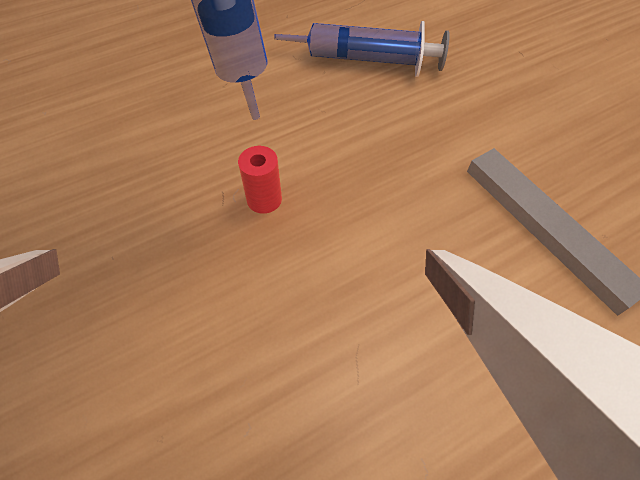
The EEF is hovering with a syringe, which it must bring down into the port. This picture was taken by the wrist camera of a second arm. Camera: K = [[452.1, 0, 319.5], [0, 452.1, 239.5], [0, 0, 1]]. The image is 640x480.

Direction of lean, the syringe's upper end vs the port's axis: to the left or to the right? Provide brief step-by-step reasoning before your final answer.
Lower end at (255, 117)
30 mm back along its center line: (237, 51)
If it were straight, that would be at (246, 54)
The difference has a component of 8.2 px to the left
At about 2.81 px/mm, that's 8.2 / 2.81 = 2.9 mm
Its upper end leans asin(2.9 / 30) = 6° that way, so its lower end points to the right
So: Left
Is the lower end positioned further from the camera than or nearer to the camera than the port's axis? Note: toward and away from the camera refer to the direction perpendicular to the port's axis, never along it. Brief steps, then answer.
Lower end at (255, 117), port at (257, 160)
Gap along the axis ≈ 29.0 mm
Pushed straight in, it lands at (263, 163)
Its miss has a component of 3.8 px nearer to the camera
Scale that way ≈ 1.62 px/mm
Offset = 3.8 / 1.62 = 2.3 mm
So: Nearer
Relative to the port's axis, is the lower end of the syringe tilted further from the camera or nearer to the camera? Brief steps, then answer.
Lower end at (255, 117)
30 mm back along its center line: (237, 51)
If it were straight, that would be at (246, 54)
The difference has a component of 3.9 px further from the camera
At about 1.78 px/mm, that's 3.9 / 1.78 = 2.2 mm
Its upper end leans asin(2.2 / 30) = 4° that way, so its lower end points nearer to the camera
So: Nearer
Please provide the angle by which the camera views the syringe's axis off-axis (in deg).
51°
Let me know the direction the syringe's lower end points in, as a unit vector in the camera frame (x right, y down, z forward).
[0.10, 0.56, 0.82]
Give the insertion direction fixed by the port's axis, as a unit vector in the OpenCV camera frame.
[-0.01, 0.52, 0.86]
